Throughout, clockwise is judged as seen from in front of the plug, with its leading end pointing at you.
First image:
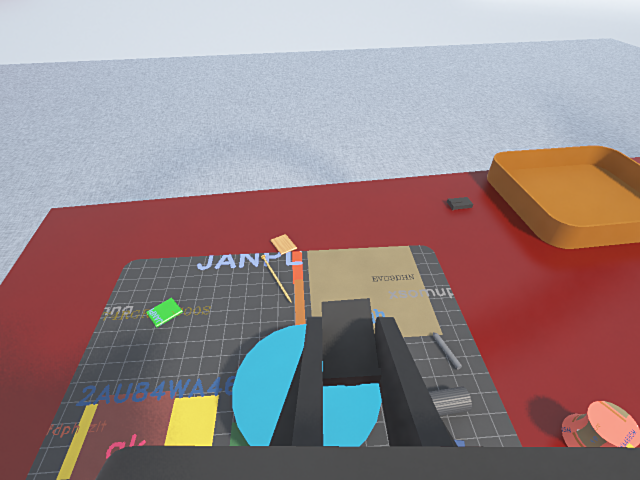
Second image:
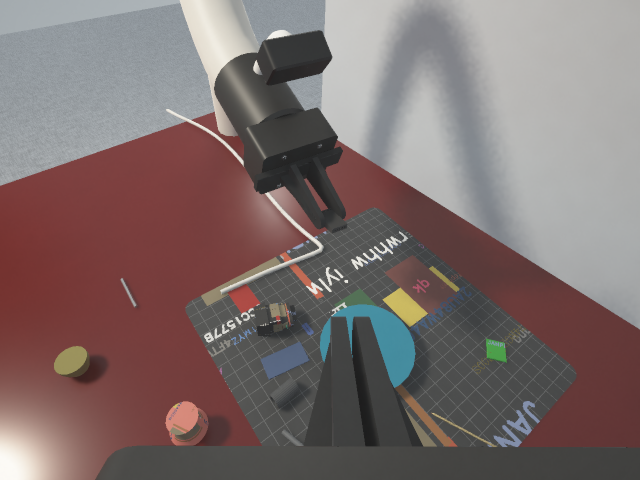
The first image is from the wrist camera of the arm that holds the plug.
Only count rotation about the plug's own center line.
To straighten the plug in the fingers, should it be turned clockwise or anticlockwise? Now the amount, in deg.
anticlockwise, 6.8°
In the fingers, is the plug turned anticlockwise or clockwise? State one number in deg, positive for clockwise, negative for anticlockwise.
6.8
